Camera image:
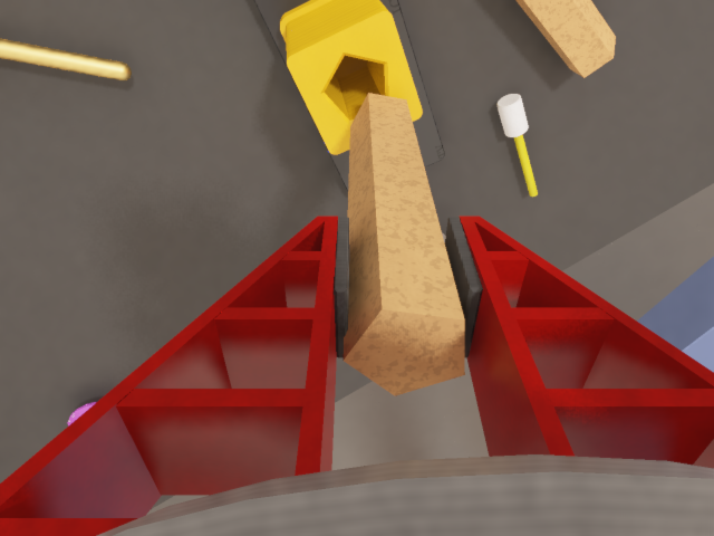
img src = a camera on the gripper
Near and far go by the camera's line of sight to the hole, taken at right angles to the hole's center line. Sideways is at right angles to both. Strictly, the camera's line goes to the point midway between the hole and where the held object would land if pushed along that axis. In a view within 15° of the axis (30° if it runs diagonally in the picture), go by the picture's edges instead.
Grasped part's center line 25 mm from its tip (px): [385, 152]
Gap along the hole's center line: 1 mm
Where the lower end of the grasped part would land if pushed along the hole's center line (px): [381, 120]
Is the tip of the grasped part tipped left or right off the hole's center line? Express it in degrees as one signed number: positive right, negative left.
+5.9
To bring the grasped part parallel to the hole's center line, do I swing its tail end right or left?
Right
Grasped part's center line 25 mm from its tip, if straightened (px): [396, 155]
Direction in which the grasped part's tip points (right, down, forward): [0.00, -0.61, 0.80]
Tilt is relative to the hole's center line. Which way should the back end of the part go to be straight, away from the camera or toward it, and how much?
Away from the camera, 4.9 degrees.
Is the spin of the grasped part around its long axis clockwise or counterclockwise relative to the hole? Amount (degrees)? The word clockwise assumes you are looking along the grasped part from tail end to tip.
3.8 degrees counterclockwise
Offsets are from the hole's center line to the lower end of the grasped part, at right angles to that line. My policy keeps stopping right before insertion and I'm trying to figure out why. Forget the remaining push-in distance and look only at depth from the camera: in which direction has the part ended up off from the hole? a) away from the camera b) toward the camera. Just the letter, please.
a
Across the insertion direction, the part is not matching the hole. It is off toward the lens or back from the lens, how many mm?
Back from the lens, 13 mm.
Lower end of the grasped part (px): [382, 122]
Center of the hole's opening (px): [358, 89]
